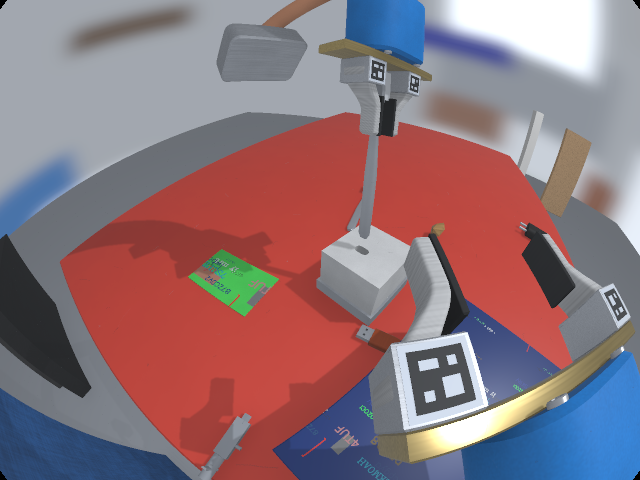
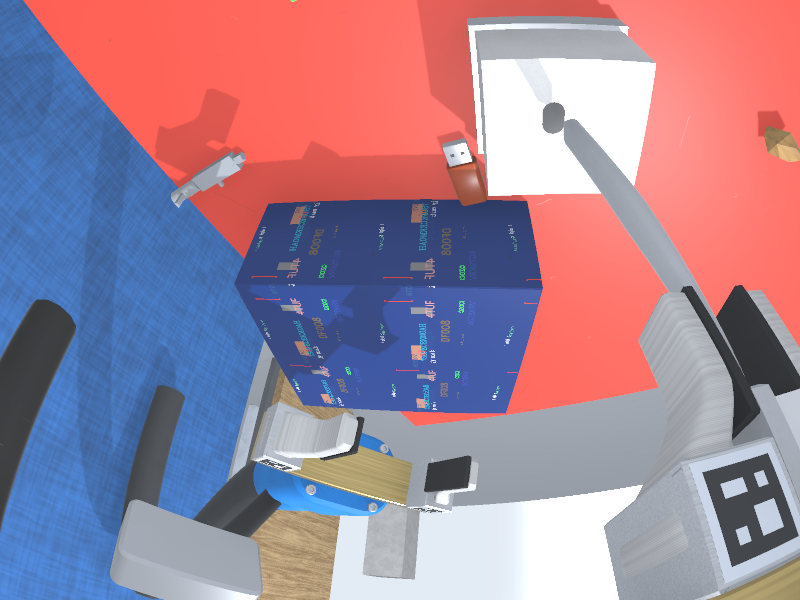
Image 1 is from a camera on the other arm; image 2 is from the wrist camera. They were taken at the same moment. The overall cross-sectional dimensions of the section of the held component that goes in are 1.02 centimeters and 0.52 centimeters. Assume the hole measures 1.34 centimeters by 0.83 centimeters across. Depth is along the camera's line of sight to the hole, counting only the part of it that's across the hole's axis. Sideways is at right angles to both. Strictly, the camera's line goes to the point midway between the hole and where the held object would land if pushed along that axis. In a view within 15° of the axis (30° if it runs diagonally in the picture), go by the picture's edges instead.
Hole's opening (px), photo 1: (361, 250)
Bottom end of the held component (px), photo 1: (363, 237)
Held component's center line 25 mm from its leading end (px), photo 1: (366, 210)
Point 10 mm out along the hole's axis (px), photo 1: (363, 241)
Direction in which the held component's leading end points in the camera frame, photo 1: [-0.03, 0.86, 0.50]
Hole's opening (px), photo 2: (553, 118)
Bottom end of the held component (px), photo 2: (567, 128)
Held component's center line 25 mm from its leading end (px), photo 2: (594, 160)
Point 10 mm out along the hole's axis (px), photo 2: (559, 131)
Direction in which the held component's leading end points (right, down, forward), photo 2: [-0.01, -0.70, 0.72]
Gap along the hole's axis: 11.3 mm
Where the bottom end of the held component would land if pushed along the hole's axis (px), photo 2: (561, 113)
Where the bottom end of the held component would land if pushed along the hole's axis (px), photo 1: (361, 247)
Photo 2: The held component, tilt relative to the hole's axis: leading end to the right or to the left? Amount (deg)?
8.4° left
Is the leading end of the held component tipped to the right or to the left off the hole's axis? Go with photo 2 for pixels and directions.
Left
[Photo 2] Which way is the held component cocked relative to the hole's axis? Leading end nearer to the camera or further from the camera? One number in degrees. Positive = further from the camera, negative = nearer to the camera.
3.6
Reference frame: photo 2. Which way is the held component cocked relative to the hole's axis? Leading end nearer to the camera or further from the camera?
Further
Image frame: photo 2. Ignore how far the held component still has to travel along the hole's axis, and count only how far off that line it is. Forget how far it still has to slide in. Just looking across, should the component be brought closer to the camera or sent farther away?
farther away
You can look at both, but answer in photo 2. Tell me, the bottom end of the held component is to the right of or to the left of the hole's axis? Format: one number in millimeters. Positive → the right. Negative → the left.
3.4
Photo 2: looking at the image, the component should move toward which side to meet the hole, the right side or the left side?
the left side
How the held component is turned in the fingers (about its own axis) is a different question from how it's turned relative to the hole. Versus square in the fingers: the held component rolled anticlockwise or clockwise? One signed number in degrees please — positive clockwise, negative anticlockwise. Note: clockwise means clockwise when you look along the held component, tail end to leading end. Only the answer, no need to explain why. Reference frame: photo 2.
-8.1
